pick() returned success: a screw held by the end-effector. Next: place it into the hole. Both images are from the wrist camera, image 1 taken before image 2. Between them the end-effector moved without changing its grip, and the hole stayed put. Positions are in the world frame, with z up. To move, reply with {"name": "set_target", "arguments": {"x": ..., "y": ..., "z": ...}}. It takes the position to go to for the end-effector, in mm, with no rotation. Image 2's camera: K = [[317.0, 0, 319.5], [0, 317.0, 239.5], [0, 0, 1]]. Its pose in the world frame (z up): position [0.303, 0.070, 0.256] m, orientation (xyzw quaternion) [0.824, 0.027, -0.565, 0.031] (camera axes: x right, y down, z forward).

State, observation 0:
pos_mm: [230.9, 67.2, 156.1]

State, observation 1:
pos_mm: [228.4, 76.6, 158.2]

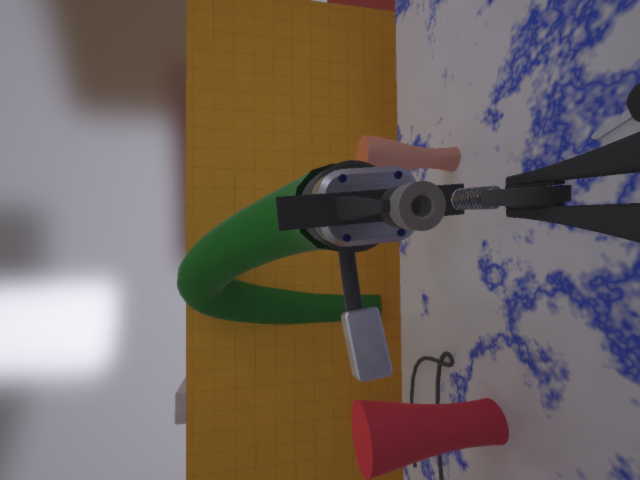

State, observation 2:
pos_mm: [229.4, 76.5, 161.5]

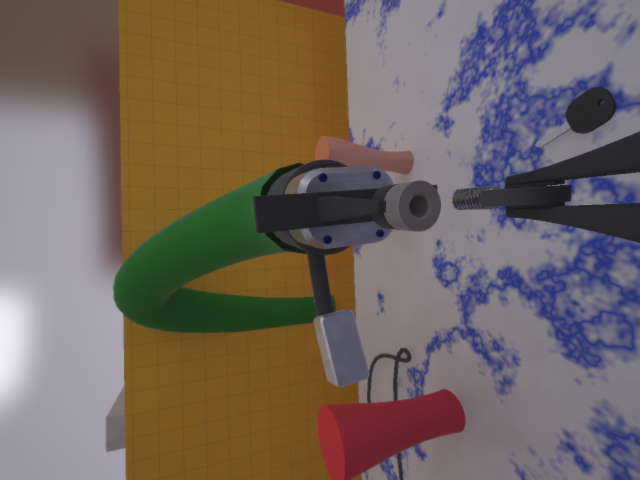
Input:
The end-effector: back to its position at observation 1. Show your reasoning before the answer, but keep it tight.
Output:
Now at [229.4, 76.5, 161.5]
Move by [-1.0, 0.1, -3.3]
x: 229.4 - 1.0 = 228.4
y: 76.5 + 0.1 = 76.6
z: 161.5 - 3.3 = 158.2
=> {"name": "set_target", "arguments": {"x": 228.4, "y": 76.6, "z": 158.2}}
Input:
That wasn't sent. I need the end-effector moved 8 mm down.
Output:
{"name": "set_target", "arguments": {"x": 229.4, "y": 76.5, "z": 153.5}}
